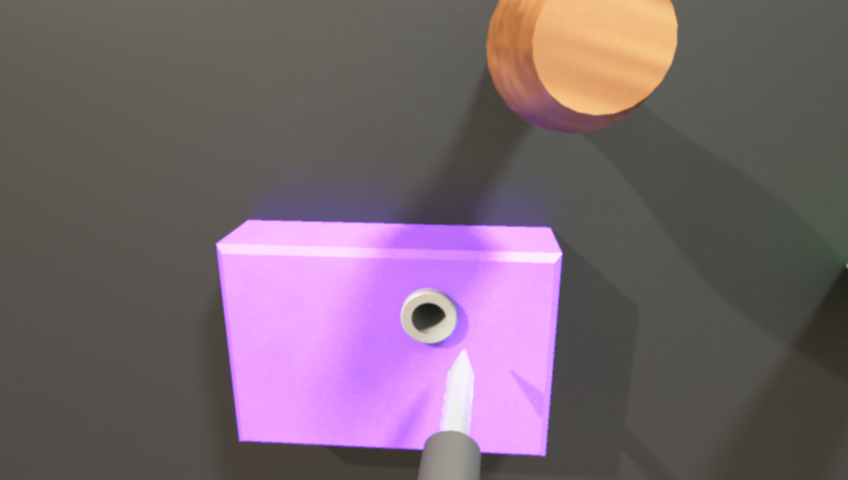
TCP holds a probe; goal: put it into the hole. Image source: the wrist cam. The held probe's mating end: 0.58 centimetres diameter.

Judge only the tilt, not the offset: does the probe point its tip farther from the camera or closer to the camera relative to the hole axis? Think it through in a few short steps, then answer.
If it were straight, the probe would be seen about 29° from end-on
It's seen about 39° from end-on
Its rear end leans 39 - 29 = 10° farther from the camera, so its tip points closer to the camera
So: Closer
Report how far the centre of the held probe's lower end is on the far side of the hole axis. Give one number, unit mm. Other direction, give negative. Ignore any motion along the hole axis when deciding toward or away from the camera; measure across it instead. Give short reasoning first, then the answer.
Tip at [464, 350], hole at [428, 318]
Gap along the axis ≈ 7.4 mm
Pushed straight in, it lands at [464, 336]
Its miss has a component of 14.0 px farther from the camera
Scale that way ≈ 3.68 px/mm
Offset = 14.0 / 3.68 = 3.8 mm
So: +3.8
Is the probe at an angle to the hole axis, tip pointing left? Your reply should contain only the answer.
No
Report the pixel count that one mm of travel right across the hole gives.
4.1
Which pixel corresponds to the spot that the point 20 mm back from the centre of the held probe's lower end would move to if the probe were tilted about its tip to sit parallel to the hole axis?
[462, 399]
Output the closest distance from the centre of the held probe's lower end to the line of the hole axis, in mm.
9.8
